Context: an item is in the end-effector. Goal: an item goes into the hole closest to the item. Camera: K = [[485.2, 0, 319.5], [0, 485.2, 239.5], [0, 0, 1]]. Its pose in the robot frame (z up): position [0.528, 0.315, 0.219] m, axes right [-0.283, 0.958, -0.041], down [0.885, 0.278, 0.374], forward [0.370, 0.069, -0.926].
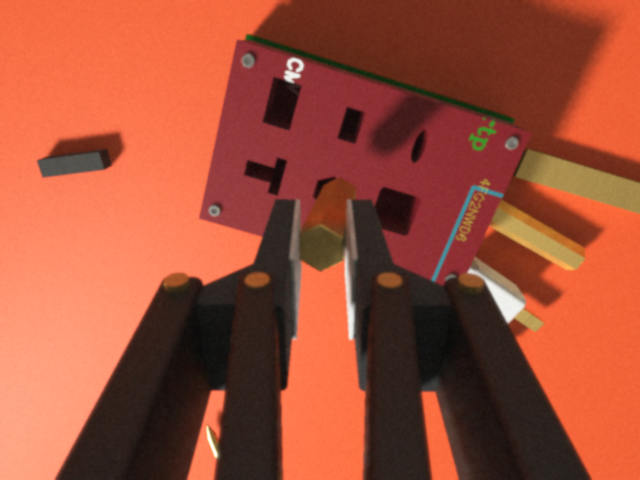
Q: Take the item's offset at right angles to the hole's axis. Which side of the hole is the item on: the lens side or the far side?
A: the lens side
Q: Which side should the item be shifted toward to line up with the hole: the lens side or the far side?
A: the far side
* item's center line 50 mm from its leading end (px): (321, 245)
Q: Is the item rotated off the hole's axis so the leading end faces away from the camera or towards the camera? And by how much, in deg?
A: away, 1 degree
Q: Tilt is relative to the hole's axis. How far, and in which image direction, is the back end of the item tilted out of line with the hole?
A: 5° to the left
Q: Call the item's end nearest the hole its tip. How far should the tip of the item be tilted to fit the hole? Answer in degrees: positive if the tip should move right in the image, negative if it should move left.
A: -5°
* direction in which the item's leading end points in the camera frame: [0.13, -0.34, 0.93]
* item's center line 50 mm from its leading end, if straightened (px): (339, 250)
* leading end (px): (339, 194)
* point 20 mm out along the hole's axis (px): (328, 208)
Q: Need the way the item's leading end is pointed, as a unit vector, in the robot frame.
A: [0.00, 0.09, -1.00]
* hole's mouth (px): (330, 192)
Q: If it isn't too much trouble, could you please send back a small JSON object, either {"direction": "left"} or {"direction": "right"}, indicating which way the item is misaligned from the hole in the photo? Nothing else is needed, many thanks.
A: {"direction": "right"}
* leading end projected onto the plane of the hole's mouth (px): (339, 182)
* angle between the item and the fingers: 12 degrees
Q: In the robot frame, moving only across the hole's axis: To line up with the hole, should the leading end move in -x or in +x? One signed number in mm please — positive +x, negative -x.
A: 5
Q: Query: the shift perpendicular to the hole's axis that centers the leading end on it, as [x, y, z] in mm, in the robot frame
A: [4.9, -2.5, 0.0]
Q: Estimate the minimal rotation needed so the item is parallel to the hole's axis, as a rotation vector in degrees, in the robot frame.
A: [-5, 0, 0]
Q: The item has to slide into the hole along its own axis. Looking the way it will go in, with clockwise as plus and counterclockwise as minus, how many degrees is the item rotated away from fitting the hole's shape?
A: -16°
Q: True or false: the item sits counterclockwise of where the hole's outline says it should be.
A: True.
